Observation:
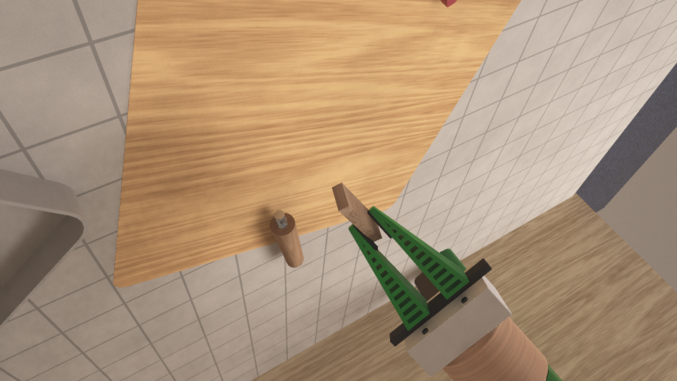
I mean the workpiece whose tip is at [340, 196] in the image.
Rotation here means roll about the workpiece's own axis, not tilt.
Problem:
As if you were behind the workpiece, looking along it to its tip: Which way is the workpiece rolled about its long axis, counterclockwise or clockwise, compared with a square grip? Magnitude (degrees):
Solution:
Counterclockwise, 16°

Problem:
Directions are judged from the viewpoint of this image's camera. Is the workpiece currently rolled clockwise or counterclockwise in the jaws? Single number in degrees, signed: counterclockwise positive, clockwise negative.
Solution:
-16
